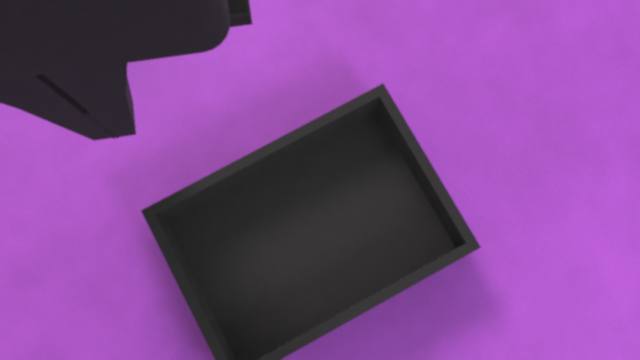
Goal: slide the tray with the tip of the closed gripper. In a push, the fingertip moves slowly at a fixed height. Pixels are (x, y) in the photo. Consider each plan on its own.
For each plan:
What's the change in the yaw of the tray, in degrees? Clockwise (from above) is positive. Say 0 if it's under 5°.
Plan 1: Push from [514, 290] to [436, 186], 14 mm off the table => -25
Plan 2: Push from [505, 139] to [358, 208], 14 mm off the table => 0
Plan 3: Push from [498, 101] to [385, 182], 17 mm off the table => 0
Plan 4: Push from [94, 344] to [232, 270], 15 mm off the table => 0
